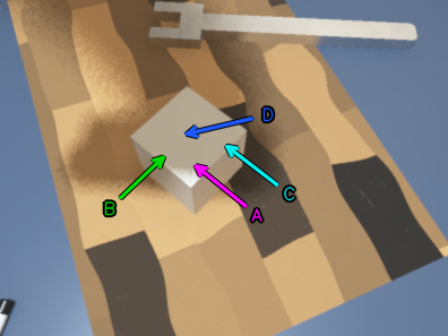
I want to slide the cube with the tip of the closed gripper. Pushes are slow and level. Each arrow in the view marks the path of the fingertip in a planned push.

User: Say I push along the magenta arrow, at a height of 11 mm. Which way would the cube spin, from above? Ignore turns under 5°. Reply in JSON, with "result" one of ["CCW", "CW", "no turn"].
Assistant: {"result": "no turn"}
